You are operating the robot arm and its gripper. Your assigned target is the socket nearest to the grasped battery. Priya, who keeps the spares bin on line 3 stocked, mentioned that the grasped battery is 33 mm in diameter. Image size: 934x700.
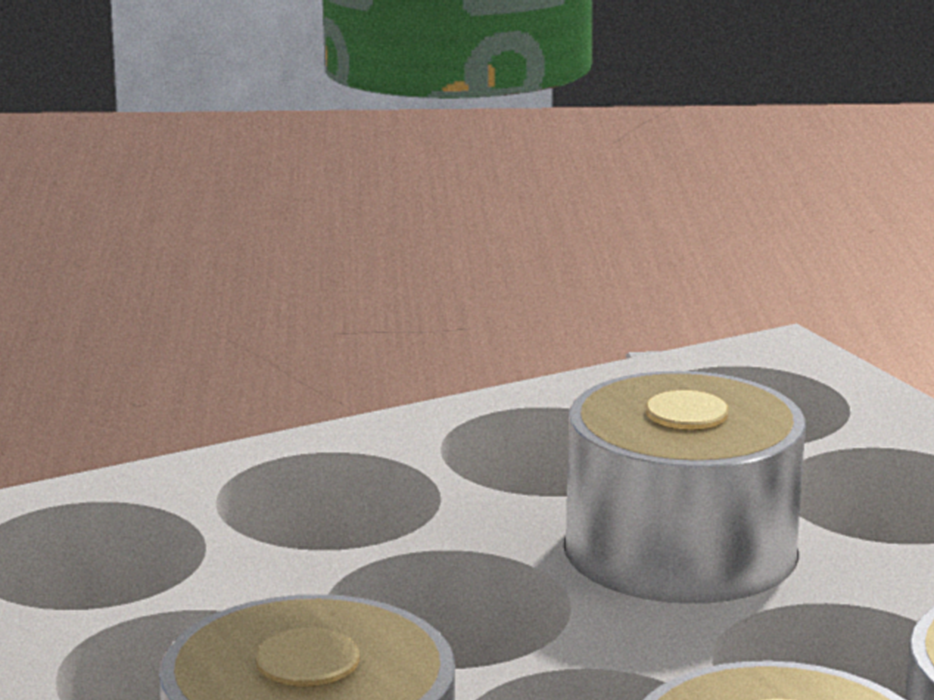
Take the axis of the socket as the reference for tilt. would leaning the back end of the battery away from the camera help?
no
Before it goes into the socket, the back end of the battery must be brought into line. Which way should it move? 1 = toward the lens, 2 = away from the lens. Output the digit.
1
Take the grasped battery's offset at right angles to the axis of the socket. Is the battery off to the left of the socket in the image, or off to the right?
It's off to the right.
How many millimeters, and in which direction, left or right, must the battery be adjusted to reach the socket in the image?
1.1 mm, left
